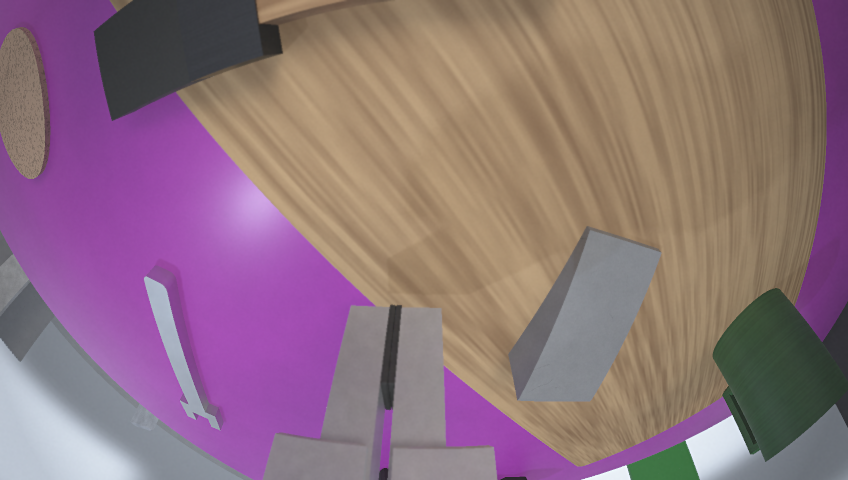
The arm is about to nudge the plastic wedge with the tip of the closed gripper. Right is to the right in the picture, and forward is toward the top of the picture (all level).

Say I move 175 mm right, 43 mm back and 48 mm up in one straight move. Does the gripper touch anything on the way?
No

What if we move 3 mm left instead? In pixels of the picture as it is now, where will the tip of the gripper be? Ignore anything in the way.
[389, 320]
